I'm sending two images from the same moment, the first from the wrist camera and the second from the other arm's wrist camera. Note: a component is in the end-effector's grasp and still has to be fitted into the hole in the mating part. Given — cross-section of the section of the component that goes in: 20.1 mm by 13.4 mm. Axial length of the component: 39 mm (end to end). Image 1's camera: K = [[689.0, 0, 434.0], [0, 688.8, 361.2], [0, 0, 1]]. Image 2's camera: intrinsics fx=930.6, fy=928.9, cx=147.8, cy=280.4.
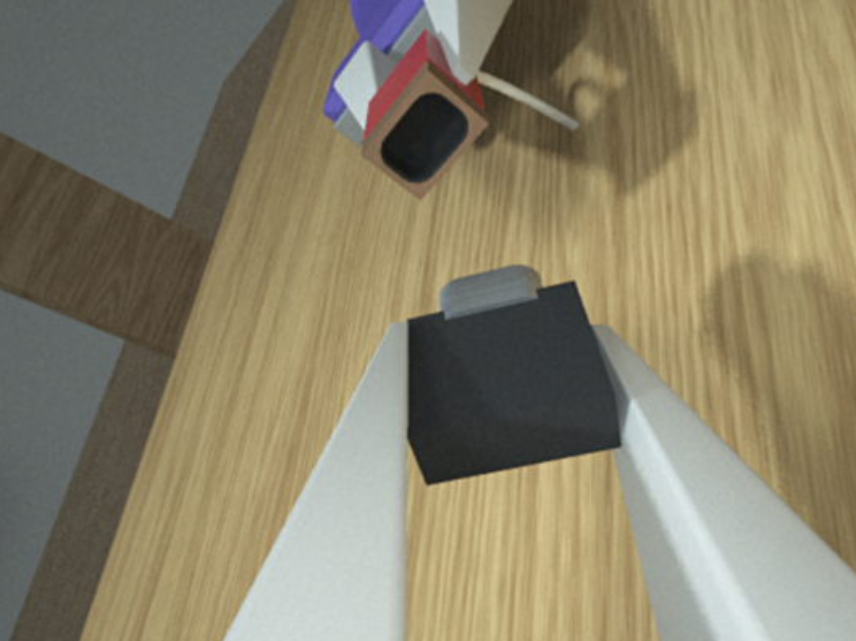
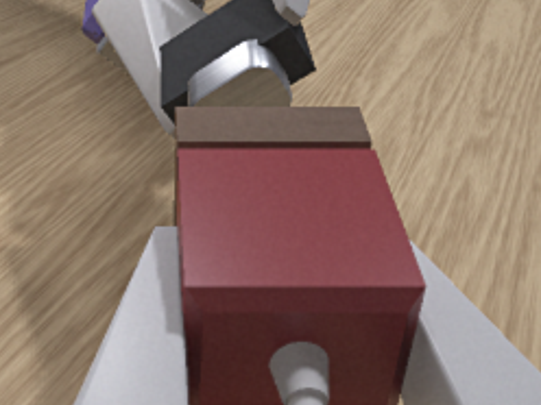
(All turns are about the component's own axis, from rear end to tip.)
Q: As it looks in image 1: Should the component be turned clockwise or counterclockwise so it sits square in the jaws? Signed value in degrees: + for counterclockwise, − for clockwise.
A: -17
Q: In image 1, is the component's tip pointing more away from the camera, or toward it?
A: away
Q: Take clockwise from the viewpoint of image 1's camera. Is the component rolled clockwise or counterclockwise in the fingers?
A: counterclockwise
